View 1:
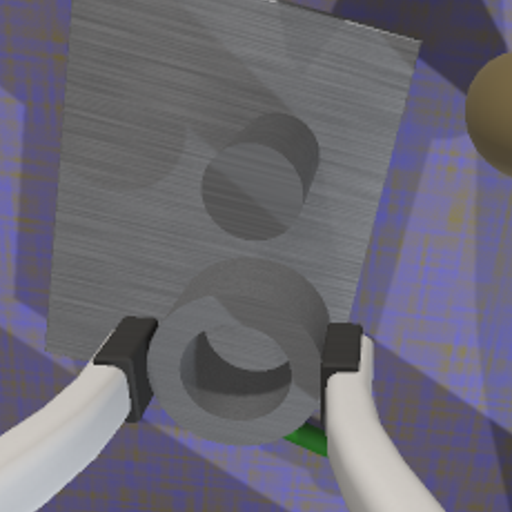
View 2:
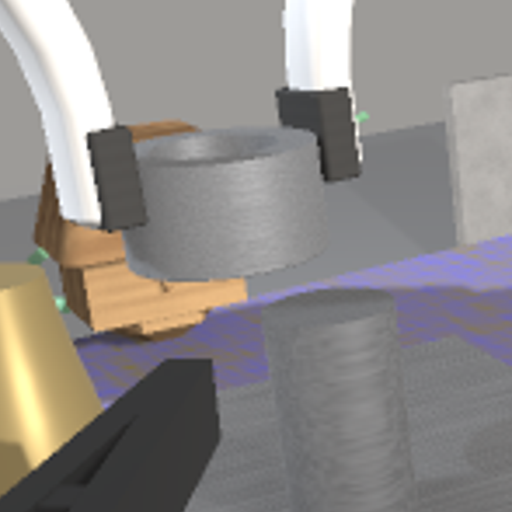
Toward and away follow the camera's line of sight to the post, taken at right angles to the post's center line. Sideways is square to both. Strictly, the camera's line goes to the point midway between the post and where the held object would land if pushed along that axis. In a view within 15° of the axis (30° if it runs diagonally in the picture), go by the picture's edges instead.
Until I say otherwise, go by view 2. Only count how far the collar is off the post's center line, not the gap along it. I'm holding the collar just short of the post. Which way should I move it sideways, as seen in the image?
Right.
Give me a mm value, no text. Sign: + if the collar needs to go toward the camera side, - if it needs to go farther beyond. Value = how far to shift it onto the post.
24.8
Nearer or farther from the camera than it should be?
farther
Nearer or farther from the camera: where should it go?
nearer
